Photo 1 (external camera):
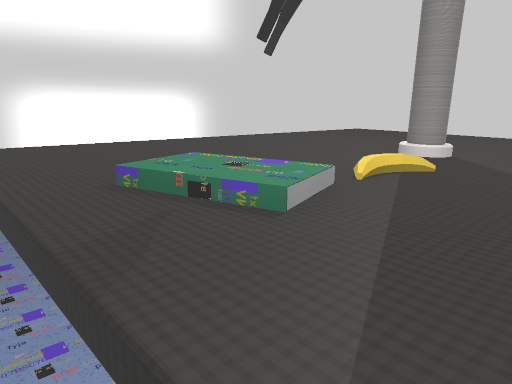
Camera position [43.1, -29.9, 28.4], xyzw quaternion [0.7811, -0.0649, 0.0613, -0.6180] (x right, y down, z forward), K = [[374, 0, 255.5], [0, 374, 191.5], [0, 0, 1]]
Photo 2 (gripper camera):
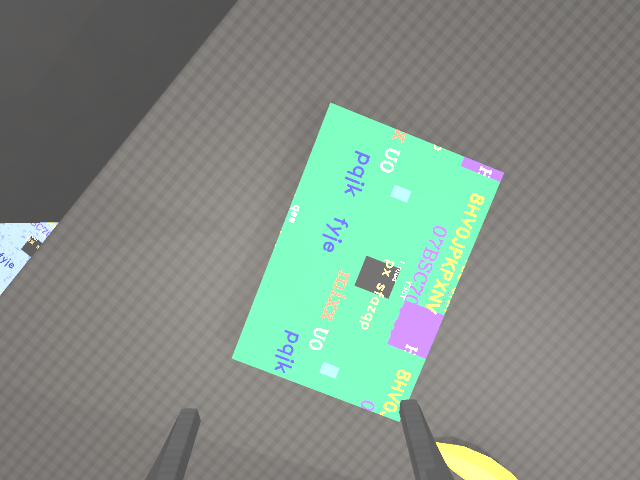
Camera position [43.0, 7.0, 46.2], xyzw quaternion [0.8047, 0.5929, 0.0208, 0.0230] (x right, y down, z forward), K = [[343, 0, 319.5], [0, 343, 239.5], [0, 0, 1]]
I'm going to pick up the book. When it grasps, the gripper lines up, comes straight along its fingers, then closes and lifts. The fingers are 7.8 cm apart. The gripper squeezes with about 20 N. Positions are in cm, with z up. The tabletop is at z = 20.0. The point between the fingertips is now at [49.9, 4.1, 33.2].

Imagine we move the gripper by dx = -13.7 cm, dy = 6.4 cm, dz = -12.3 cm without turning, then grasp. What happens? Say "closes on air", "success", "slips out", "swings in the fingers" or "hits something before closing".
slips out

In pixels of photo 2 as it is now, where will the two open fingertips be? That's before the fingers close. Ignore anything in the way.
[282, 117] and [390, 112]

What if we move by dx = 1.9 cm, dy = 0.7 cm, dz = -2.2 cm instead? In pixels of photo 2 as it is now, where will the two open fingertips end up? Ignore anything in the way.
[244, 419] and [415, 412]

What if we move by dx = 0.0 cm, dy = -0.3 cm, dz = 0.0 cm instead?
[192, 416] and [392, 408]

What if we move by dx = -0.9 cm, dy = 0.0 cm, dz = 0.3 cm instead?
[189, 396] and [394, 388]

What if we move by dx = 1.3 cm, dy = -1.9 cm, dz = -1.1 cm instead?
[175, 441] and [359, 434]

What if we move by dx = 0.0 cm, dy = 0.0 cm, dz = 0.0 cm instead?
[200, 414] and [399, 405]

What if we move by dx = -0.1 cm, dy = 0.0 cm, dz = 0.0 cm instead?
[199, 412] and [398, 404]
